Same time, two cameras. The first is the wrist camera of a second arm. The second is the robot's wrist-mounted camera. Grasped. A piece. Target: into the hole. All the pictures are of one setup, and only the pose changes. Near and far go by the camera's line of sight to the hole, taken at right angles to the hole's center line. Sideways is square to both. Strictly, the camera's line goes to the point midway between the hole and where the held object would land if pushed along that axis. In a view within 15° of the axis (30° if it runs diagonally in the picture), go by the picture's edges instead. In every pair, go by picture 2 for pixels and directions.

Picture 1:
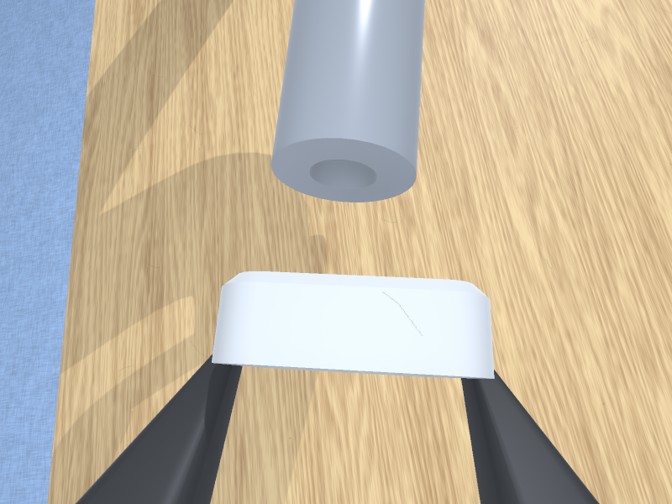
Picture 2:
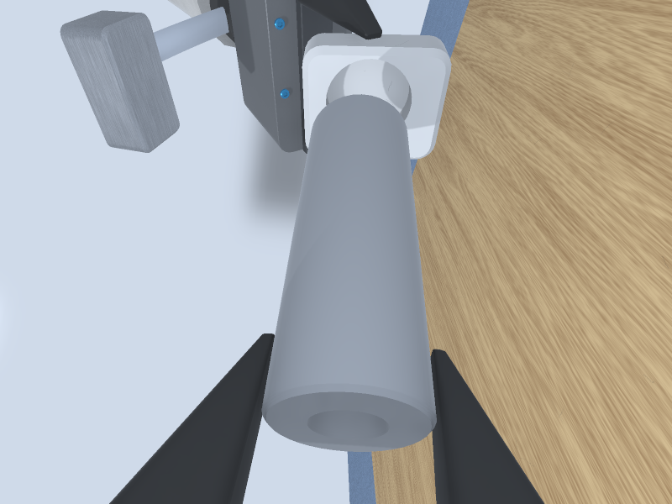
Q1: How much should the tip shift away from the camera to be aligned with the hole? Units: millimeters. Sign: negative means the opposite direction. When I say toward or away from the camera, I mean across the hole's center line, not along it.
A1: +0.7

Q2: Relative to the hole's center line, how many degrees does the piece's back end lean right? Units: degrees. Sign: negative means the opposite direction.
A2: -2
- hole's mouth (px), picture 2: (368, 102)
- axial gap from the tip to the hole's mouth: 29.3 mm

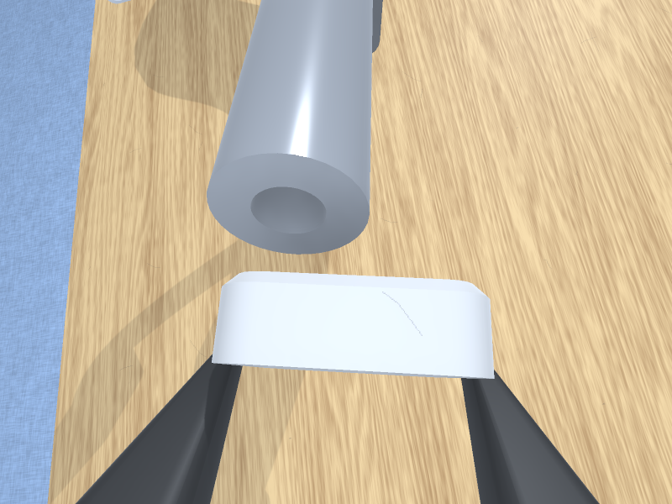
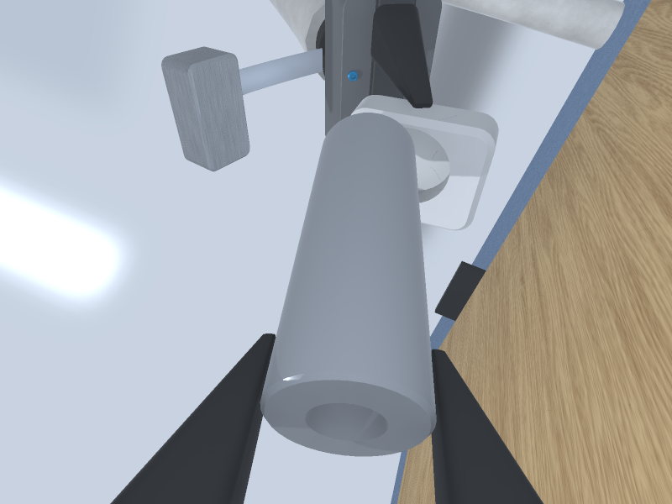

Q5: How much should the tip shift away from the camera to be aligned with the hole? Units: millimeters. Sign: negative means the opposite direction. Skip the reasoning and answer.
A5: +6.6

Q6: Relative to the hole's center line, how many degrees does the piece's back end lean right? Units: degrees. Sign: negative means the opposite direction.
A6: +14
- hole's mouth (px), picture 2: (406, 167)
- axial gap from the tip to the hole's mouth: 16.3 mm

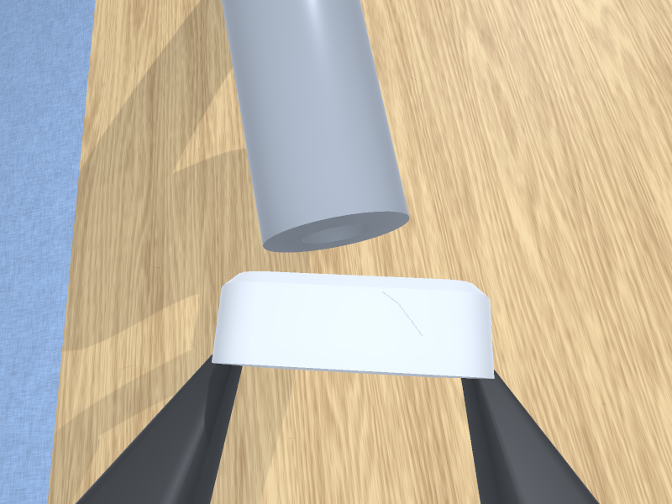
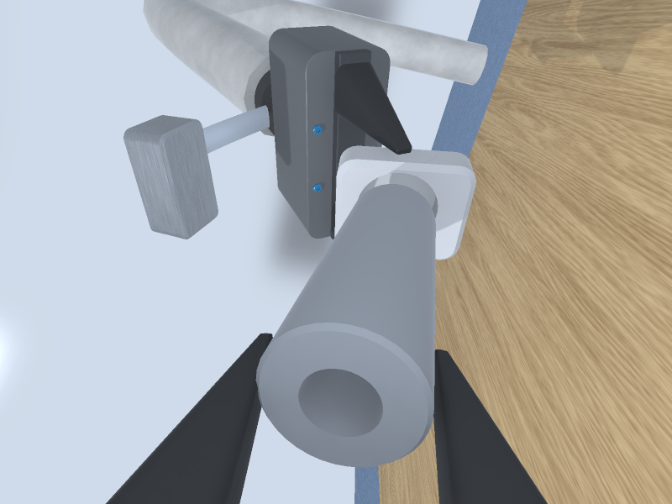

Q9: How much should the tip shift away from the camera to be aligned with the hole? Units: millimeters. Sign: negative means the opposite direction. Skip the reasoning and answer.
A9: +1.5

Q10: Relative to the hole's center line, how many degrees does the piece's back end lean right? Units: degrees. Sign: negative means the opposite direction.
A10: -6
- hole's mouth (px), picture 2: (396, 209)
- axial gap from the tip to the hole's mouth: 14.9 mm

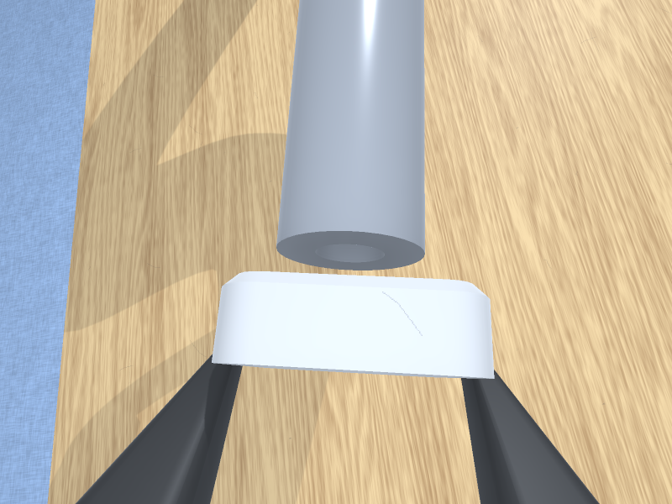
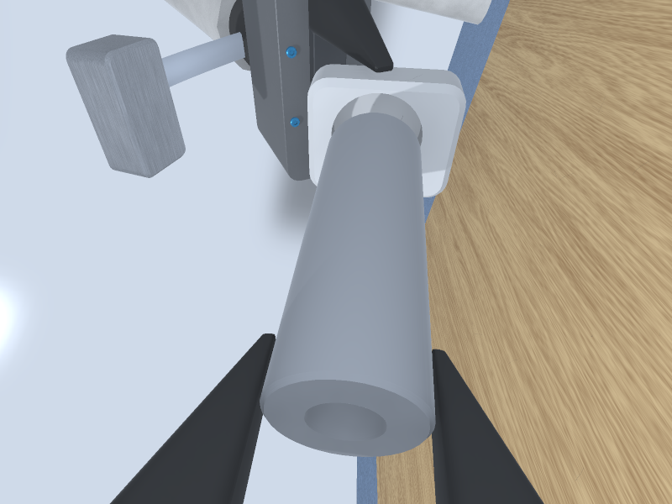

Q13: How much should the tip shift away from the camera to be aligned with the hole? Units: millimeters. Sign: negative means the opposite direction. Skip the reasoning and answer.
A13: -2.2

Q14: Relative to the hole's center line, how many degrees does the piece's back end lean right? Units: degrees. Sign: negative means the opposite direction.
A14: -1
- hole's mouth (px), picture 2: (376, 137)
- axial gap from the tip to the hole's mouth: 10.8 mm

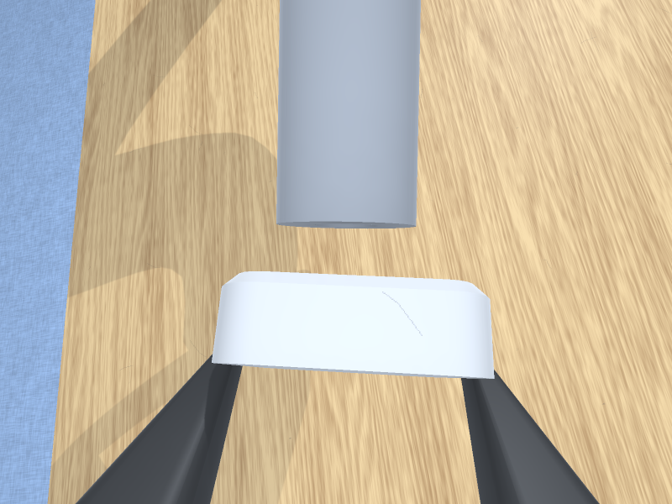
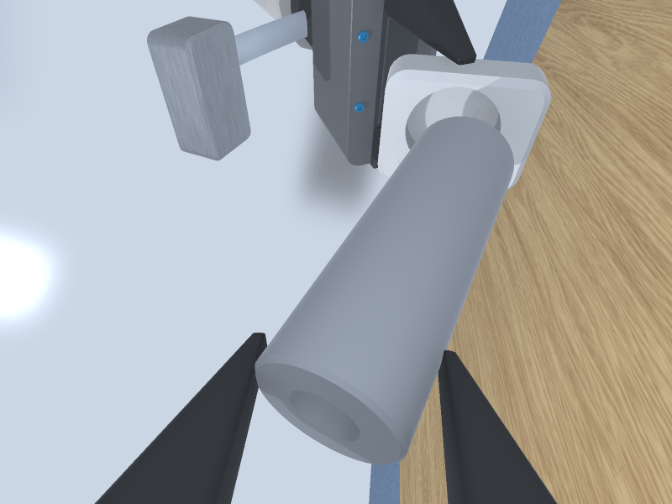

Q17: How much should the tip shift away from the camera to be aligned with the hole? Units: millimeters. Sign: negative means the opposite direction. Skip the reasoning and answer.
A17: -1.6

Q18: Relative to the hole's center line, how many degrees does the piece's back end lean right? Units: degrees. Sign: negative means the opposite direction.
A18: -17
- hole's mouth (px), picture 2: (451, 131)
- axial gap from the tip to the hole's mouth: 19.3 mm

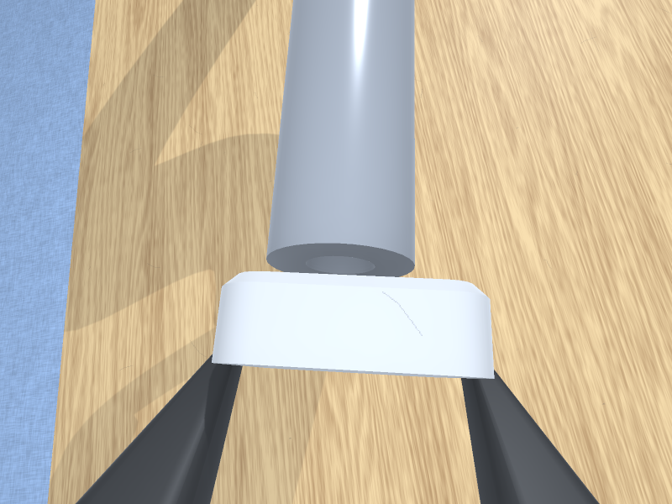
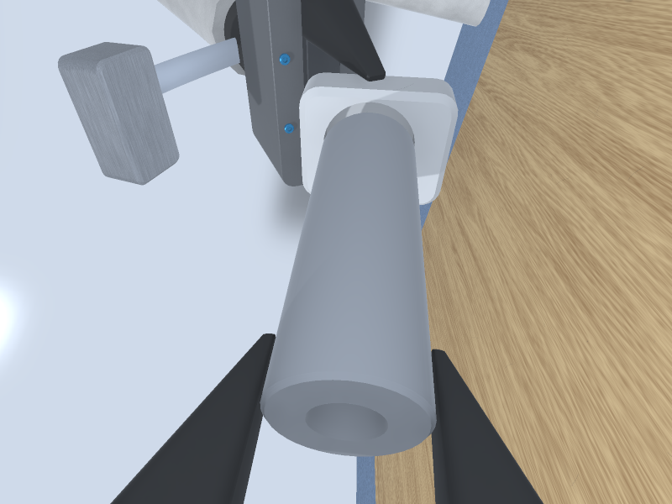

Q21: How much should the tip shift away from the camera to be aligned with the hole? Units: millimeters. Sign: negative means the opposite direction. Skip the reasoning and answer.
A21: 0.0

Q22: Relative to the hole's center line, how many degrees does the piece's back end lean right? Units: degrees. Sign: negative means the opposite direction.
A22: 0
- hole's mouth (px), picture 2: (368, 146)
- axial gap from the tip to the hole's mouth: 8.0 mm
